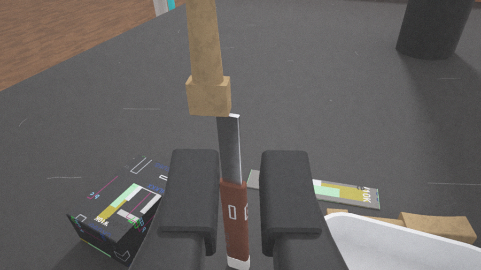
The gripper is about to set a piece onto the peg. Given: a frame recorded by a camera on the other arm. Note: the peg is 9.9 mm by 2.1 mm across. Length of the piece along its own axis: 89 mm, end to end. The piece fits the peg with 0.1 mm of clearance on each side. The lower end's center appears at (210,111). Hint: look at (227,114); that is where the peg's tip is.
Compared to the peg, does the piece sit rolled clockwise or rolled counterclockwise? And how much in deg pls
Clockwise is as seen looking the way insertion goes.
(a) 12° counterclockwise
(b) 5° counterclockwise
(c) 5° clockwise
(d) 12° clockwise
a

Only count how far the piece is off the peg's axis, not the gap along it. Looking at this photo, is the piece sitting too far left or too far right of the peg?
It's sitting too far left.

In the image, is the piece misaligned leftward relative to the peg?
Yes

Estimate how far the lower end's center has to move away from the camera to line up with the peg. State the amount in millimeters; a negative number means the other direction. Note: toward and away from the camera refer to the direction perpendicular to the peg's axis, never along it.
-3.1

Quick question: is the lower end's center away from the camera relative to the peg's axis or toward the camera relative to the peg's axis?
Away
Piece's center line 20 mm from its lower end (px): (206,65)
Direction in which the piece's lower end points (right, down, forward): [0.03, 0.80, 0.59]
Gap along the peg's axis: 0.3 mm
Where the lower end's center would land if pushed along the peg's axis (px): (211,111)
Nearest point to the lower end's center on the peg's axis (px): (227,113)
